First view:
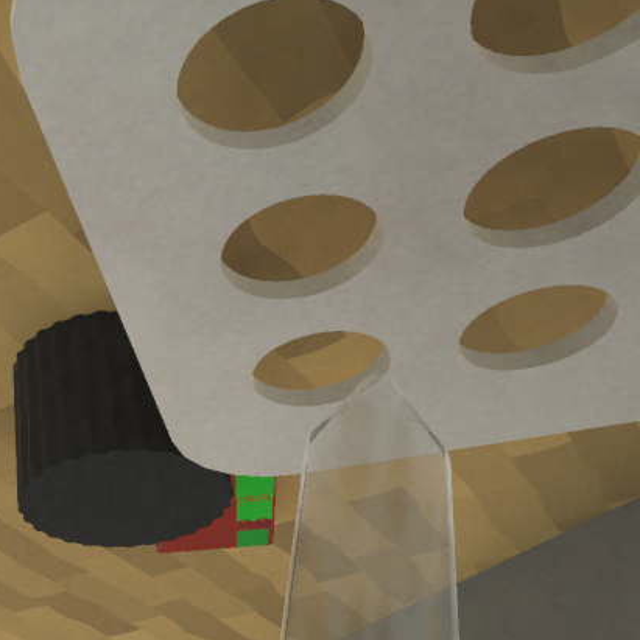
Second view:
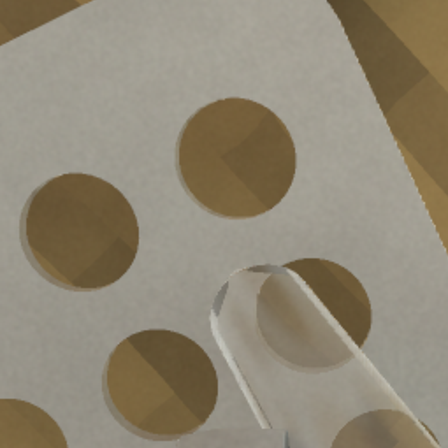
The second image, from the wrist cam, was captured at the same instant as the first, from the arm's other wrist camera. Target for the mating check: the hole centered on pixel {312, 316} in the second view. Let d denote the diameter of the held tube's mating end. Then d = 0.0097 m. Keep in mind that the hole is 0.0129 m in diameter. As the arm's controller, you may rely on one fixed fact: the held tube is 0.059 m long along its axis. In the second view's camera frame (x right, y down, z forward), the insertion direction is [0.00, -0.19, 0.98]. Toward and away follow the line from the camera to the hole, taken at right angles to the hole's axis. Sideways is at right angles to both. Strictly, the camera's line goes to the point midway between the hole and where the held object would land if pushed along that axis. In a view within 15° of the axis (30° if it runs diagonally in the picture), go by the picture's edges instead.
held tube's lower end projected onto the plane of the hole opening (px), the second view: (255, 264)
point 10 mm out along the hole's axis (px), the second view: (302, 338)
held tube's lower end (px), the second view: (240, 280)
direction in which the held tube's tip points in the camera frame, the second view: [-0.38, -0.35, 0.85]
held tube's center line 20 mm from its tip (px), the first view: (370, 582)
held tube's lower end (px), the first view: (378, 385)
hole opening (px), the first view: (300, 250)
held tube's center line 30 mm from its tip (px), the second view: (336, 425)
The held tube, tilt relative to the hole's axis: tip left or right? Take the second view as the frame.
left
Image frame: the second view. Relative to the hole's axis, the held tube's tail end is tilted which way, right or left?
right
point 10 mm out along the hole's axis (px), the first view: (332, 347)
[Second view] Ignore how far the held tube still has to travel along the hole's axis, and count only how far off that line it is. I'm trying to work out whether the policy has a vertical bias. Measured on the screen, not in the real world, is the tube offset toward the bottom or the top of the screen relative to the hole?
Top
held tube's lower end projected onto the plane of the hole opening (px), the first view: (346, 297)
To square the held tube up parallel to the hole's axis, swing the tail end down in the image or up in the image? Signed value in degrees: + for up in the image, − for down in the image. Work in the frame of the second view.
11
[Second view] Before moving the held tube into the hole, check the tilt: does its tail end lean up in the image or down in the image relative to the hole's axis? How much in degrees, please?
down, 11 degrees
